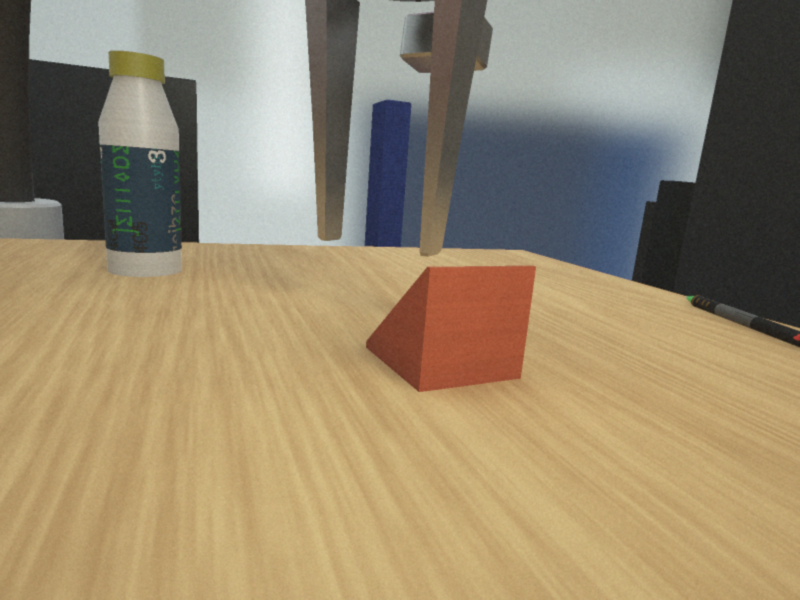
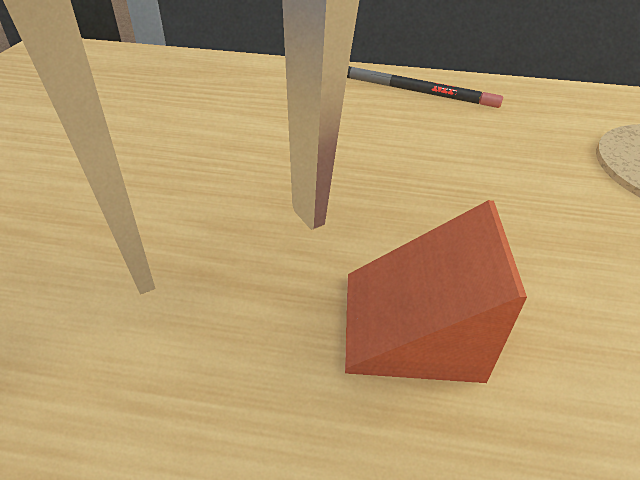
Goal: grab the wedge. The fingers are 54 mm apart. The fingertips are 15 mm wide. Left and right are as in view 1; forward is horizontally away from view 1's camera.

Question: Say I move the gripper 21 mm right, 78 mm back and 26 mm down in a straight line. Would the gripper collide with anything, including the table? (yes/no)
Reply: yes
